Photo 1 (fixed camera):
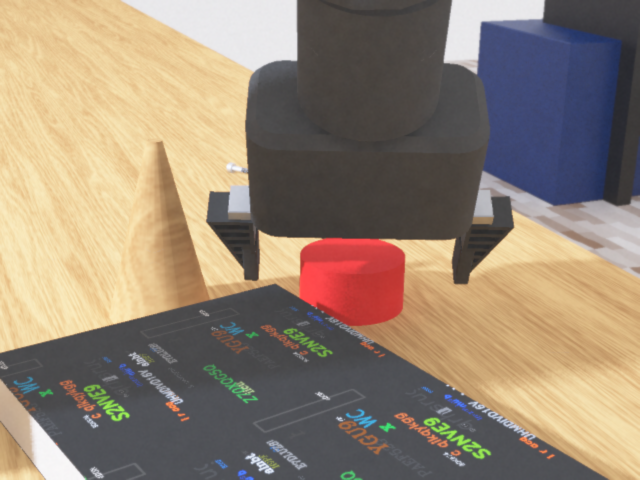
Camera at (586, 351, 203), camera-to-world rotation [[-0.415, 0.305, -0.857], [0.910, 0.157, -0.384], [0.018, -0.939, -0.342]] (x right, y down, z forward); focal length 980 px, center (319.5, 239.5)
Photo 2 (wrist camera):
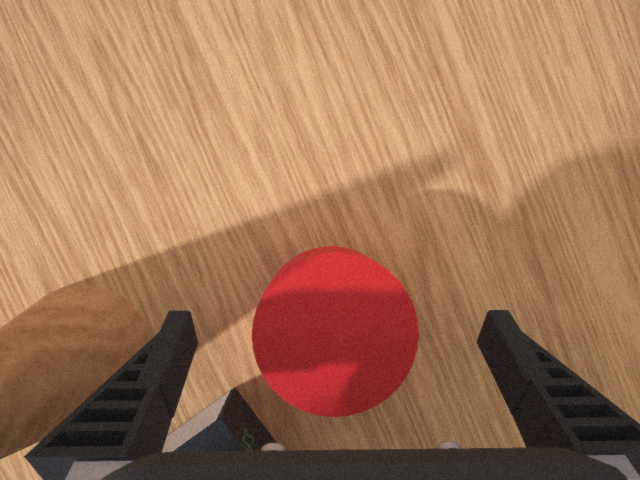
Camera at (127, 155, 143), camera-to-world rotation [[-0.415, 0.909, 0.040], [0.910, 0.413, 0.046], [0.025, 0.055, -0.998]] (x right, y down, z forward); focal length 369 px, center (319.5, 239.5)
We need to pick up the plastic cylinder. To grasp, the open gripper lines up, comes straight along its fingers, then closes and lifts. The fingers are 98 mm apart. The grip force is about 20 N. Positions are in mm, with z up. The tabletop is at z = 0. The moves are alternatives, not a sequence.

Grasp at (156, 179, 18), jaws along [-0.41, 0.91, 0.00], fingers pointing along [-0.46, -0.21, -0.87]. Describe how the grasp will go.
It's held firmly, and lifts cleanly.

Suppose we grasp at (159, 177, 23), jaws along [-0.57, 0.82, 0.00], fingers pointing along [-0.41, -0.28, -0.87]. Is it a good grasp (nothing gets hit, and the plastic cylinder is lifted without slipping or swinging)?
Yes.

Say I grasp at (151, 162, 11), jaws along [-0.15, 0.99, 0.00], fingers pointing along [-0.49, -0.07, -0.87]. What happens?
A finger hits the cone on the way in.

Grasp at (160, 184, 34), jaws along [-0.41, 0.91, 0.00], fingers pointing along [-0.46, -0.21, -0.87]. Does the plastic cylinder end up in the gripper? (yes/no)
no

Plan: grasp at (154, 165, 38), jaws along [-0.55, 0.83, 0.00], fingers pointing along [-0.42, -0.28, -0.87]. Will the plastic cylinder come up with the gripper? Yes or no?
No
